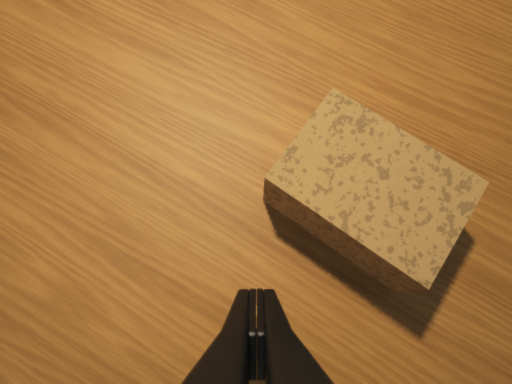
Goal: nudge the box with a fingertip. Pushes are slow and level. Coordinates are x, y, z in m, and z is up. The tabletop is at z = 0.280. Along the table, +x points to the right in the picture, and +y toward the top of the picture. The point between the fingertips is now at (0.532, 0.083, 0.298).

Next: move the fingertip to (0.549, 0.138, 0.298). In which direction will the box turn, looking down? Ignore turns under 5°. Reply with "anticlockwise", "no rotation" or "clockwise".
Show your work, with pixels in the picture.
The push goes from (256, 308) to (300, 157).
In the picture, it goes mostly up.
The center of mass is at (364, 192).
The push's line passes left of the center of mass.
Pushing up, left of the center of mass, turns it clockwise.
Answer: clockwise
